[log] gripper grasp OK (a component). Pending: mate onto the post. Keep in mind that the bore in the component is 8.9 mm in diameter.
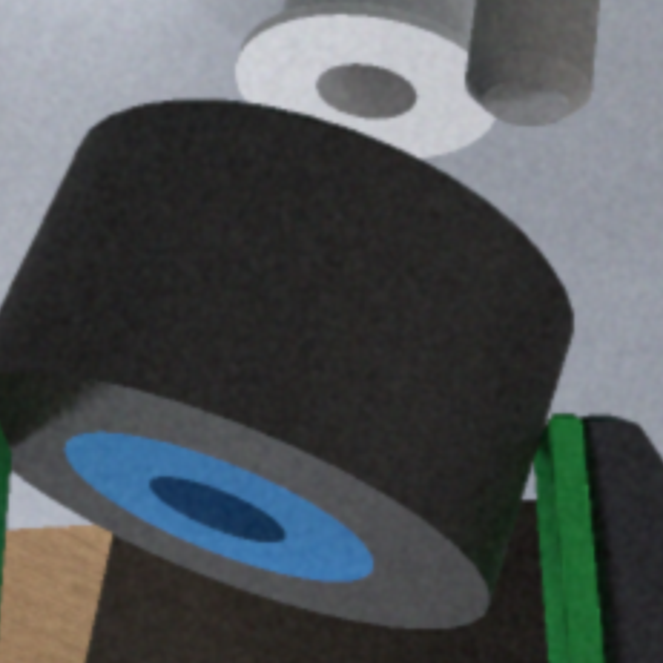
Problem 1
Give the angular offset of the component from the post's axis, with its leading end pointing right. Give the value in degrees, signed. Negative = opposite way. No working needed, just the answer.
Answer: 11
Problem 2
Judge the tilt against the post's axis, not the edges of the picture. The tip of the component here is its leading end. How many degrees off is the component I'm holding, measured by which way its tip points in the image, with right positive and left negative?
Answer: 11°
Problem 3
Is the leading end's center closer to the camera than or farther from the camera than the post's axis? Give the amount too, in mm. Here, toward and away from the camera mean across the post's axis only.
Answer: farther, 0.5 mm
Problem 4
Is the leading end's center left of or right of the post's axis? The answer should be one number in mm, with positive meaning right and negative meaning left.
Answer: -12.1
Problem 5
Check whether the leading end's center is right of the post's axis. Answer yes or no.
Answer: no
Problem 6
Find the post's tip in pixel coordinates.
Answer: [525, 104]
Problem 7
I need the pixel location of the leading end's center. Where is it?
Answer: [321, 246]
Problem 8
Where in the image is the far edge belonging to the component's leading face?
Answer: [319, 347]
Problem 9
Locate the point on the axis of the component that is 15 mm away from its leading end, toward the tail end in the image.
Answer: [240, 451]
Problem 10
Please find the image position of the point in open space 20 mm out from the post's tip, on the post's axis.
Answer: [495, 374]
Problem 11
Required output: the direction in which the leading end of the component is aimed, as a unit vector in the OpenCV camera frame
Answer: [0.35, -0.83, 0.44]
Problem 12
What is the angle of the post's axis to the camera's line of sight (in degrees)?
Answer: 58°
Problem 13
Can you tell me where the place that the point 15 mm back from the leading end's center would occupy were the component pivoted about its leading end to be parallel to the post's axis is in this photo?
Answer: [285, 463]
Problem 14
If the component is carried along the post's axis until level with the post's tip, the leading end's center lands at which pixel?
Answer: [349, 84]
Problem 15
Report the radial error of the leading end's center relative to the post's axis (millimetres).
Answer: 12.1 mm
